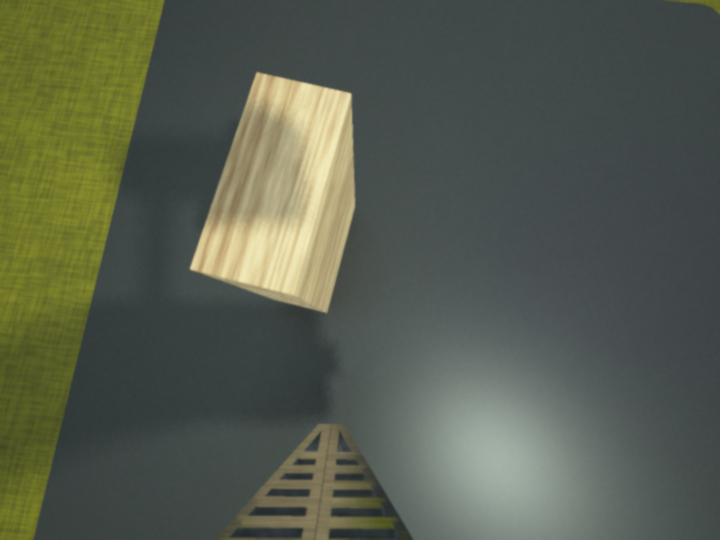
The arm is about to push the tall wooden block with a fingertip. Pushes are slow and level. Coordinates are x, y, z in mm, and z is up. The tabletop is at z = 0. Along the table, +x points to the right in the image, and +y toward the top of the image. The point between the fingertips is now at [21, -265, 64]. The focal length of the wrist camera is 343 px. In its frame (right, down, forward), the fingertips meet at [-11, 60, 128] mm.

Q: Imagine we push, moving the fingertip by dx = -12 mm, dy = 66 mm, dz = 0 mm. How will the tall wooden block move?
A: It slides along with almost no turn.
